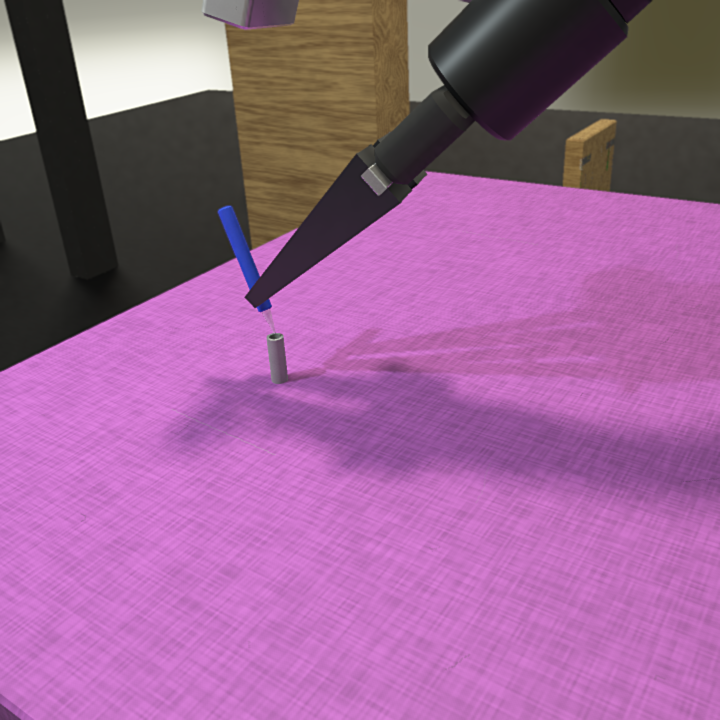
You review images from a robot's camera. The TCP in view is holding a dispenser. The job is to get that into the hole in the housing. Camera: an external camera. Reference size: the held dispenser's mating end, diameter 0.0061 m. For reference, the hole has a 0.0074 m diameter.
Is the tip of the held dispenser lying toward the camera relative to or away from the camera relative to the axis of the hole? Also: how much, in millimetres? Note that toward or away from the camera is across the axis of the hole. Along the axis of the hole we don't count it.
1.1 mm toward

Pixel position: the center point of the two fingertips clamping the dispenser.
(257, 296)

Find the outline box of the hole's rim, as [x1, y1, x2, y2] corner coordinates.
[269, 334, 280, 339]

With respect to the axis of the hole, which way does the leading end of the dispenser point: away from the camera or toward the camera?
Toward

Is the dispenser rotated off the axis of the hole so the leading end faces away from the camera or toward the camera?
Toward

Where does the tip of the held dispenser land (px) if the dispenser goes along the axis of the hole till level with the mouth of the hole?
(275, 337)

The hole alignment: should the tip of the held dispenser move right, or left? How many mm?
0.4 mm left

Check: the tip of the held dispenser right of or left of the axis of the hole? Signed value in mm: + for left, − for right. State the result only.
-0.4

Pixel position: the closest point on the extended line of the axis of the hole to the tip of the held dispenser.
(274, 333)

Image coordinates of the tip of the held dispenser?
(275, 333)

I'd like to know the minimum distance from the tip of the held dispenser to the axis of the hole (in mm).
1.2
